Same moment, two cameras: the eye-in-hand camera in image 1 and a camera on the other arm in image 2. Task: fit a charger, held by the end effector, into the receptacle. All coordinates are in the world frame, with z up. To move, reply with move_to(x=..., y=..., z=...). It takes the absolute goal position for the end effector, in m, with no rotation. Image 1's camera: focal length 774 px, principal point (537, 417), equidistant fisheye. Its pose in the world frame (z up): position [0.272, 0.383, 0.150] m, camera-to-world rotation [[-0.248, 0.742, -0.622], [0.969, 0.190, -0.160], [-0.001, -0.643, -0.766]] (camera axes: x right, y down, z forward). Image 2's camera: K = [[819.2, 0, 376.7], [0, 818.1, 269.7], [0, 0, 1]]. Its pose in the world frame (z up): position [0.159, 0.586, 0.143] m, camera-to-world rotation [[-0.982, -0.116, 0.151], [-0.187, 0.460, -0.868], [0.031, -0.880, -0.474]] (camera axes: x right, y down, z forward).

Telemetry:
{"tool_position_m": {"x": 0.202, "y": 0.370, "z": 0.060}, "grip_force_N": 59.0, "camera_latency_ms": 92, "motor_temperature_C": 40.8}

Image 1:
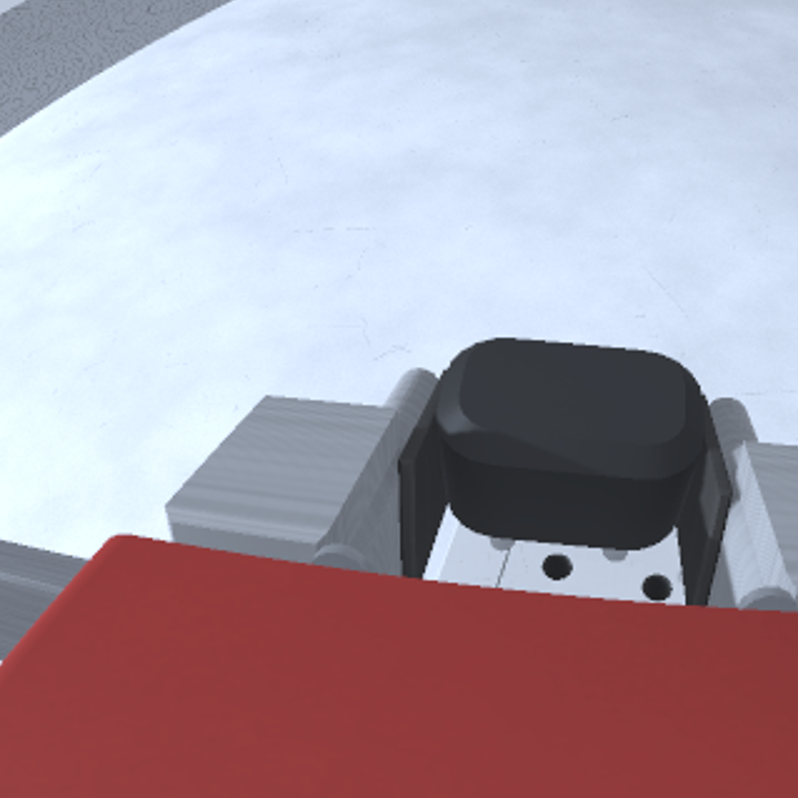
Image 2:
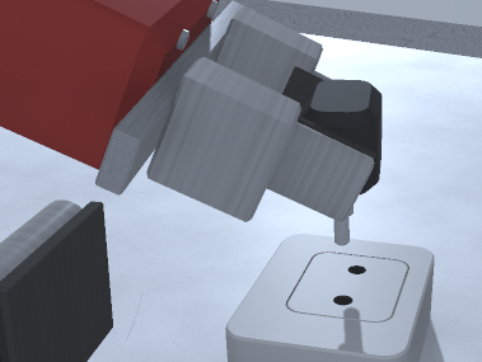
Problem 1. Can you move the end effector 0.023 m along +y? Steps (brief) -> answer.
Now at {"x": 0.202, "y": 0.370, "z": 0.060}
Move by {"x": 0.000, "y": 0.023, "z": 0.000}
x: 0.202 + 0.000 = 0.202
y: 0.370 + 0.023 = 0.393
z: 0.060 + 0.000 = 0.060
Answer: move_to(x=0.202, y=0.393, z=0.060)
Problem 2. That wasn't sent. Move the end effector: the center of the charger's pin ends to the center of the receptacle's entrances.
move_to(x=0.198, y=0.379, z=0.046)
